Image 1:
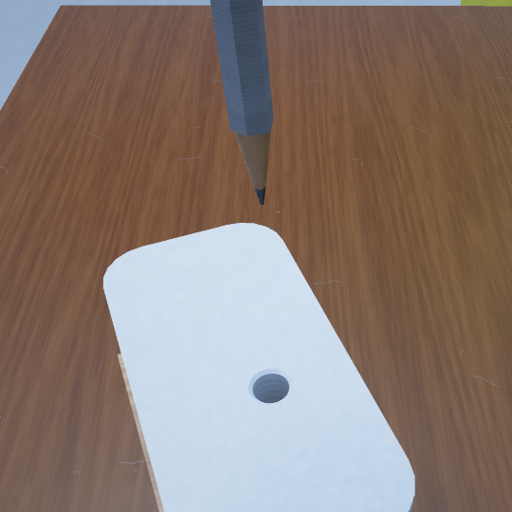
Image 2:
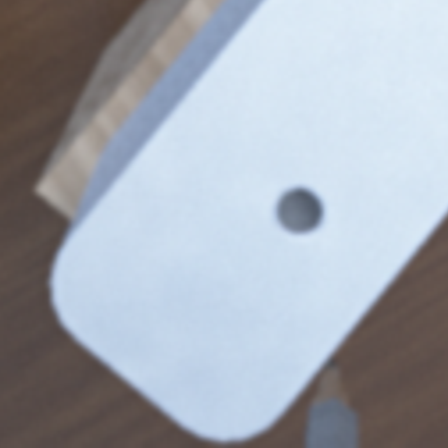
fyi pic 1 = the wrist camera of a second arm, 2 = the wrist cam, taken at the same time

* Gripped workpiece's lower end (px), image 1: [262, 203]
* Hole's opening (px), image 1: [270, 385]
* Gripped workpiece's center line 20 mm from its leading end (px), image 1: [248, 96]
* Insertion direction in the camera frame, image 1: [-0.04, 0.65, 0.76]
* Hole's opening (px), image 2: [299, 213]
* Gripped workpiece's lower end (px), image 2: [331, 360]
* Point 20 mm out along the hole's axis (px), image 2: [296, 268]
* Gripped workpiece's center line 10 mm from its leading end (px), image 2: [331, 400]
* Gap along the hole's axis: 4.7 cm
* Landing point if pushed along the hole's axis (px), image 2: [331, 212]
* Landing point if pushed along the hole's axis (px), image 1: [282, 367]

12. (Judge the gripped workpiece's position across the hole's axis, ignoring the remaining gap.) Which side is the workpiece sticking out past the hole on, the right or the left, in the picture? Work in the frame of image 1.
right

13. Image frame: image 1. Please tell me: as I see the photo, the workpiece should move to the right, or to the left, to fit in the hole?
To the left

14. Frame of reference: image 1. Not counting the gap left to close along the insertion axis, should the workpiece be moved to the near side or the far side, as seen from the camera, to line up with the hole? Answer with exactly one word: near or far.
near

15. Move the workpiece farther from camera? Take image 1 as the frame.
No

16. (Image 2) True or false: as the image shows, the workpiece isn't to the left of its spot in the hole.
True

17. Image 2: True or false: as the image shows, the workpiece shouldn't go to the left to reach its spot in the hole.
False
